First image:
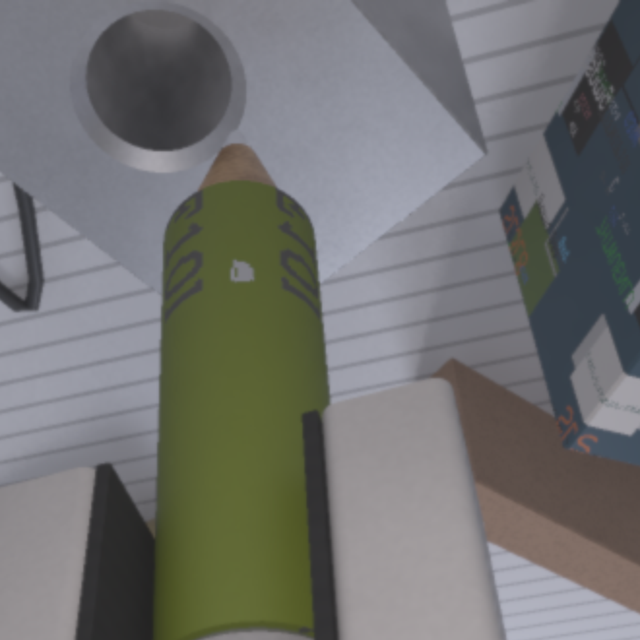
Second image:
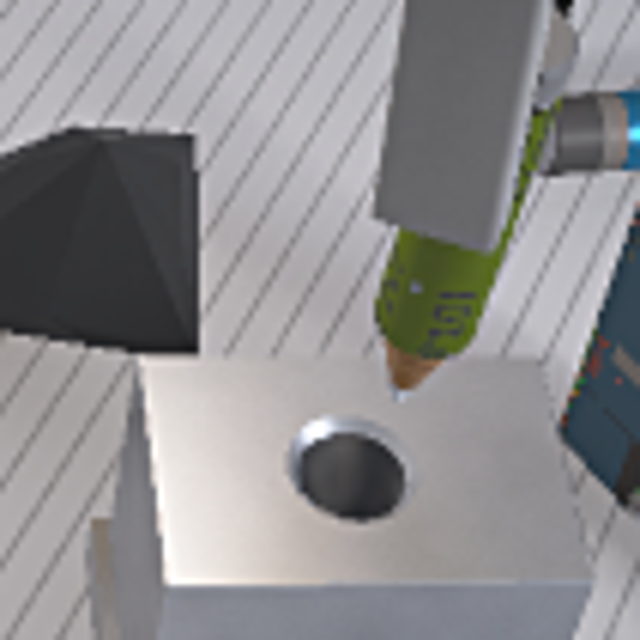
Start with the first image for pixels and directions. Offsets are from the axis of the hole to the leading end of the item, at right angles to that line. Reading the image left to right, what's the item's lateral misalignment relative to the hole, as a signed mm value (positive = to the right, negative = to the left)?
+10.2 mm

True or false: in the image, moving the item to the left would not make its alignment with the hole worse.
True

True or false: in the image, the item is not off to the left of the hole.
True

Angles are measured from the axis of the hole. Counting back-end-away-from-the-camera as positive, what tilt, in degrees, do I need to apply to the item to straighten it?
-2.4 degrees
